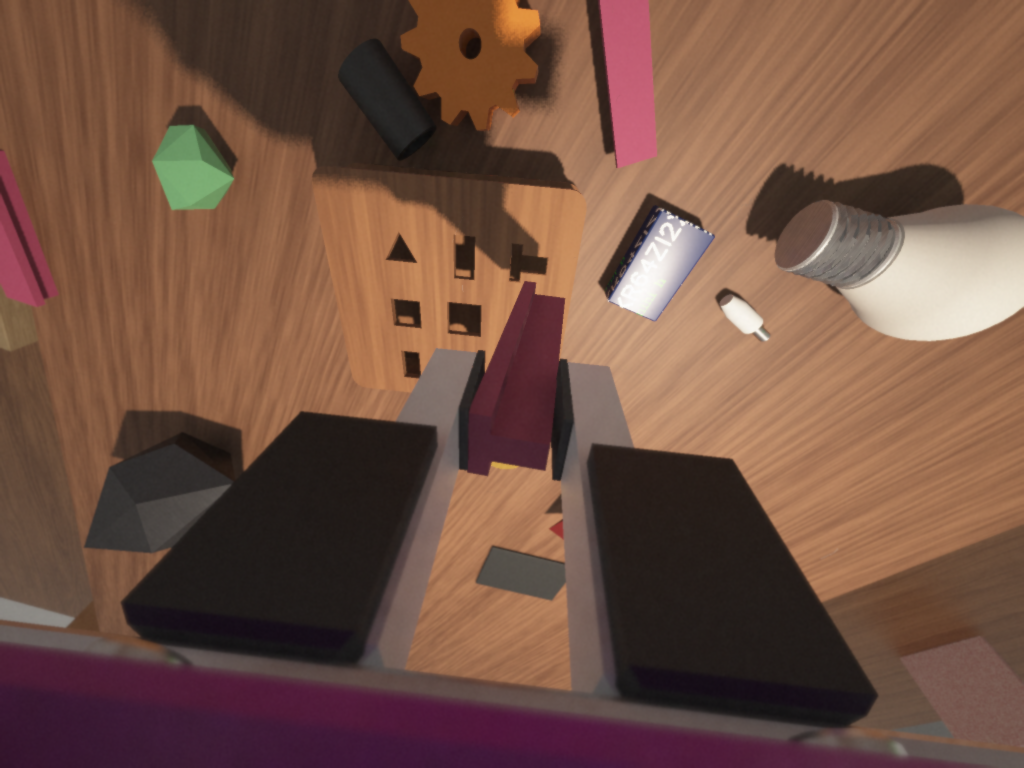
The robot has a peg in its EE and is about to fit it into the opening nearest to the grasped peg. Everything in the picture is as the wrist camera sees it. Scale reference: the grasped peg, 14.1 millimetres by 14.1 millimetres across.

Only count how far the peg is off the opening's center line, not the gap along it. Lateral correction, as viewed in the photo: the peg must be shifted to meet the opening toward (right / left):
Left
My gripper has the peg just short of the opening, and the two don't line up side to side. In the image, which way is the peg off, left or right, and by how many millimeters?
Right, 6.4 mm
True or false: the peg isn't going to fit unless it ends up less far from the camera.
True
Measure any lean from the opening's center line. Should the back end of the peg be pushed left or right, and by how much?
Right, 4.7°
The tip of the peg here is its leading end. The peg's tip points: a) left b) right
b
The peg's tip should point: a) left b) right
a
